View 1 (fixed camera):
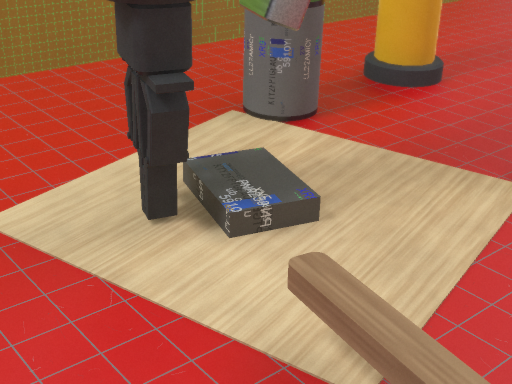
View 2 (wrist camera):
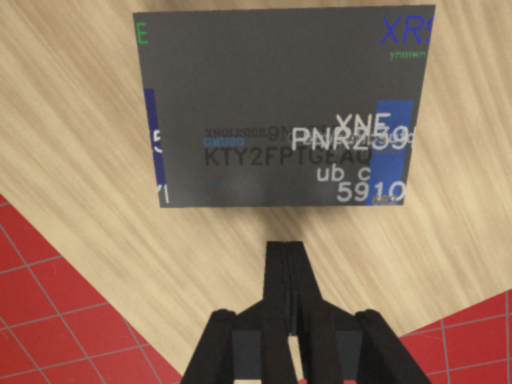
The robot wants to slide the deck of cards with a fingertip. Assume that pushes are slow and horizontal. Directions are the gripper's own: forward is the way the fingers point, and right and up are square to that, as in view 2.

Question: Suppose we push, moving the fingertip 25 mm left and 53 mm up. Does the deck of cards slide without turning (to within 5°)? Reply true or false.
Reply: false

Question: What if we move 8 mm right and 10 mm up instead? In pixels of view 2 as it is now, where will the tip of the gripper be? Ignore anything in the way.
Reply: [302, 242]
